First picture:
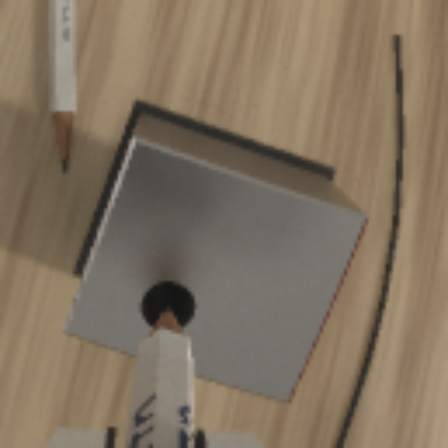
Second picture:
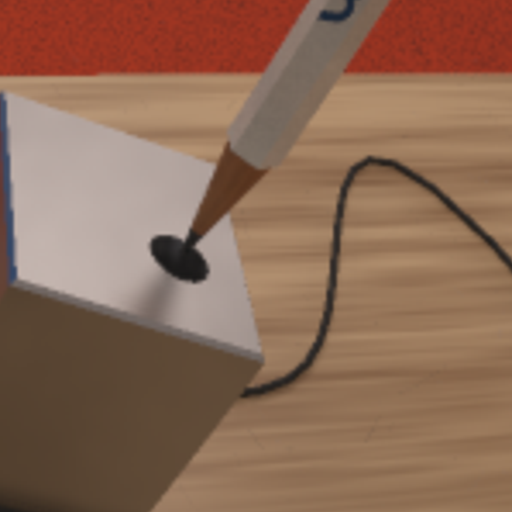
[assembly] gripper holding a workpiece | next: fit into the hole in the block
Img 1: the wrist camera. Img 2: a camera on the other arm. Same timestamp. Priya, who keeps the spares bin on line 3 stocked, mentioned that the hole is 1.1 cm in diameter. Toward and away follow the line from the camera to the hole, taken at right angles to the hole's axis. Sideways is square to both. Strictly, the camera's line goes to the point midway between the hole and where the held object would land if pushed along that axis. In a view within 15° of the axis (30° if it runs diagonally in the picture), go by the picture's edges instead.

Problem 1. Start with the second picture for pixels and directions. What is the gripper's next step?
It's lined up and straight, so slide it straight in.
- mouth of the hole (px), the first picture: [168, 307]
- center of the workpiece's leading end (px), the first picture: [168, 308]
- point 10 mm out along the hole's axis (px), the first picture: [168, 324]
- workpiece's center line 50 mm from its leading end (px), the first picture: [162, 427]
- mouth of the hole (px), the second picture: [179, 258]
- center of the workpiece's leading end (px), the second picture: [182, 253]
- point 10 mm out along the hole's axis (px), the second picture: [208, 213]
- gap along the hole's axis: 0.0010 m
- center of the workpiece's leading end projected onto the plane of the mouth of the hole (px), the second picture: [179, 258]
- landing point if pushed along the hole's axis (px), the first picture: [168, 307]
